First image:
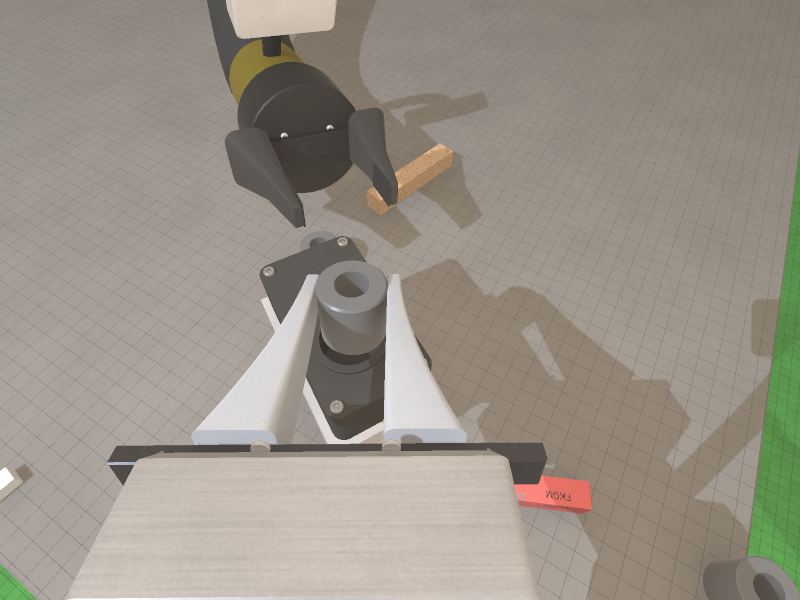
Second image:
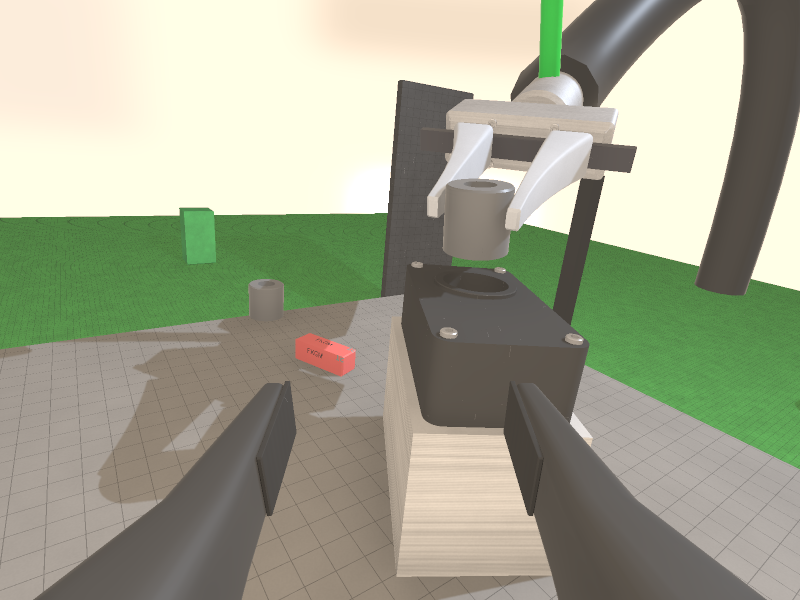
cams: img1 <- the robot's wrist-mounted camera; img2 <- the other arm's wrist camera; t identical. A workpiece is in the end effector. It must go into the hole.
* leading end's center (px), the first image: [354, 328]
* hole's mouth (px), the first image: [350, 337]
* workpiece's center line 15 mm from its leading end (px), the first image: [353, 306]
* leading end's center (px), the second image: [475, 249]
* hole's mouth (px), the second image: [475, 281]
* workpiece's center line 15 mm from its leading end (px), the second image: [477, 217]
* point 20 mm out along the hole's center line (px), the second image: [482, 238]
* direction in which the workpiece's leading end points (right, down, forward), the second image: [-0.01, 0.91, 0.42]
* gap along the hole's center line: 14 mm
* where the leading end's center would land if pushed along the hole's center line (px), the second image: [470, 278]
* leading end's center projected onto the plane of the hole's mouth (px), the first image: [356, 342]
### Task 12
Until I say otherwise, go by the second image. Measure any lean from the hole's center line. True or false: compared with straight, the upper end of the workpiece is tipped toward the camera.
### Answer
True
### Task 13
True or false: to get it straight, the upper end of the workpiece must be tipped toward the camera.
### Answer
False
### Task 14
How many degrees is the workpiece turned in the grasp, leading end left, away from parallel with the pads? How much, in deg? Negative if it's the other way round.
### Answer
-3
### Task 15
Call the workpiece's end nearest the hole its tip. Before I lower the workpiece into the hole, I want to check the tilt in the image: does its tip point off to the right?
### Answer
Yes
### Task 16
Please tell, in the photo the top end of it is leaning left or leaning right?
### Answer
left
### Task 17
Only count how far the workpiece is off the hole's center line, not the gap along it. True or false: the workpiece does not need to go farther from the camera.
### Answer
True
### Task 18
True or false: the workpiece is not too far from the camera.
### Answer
False
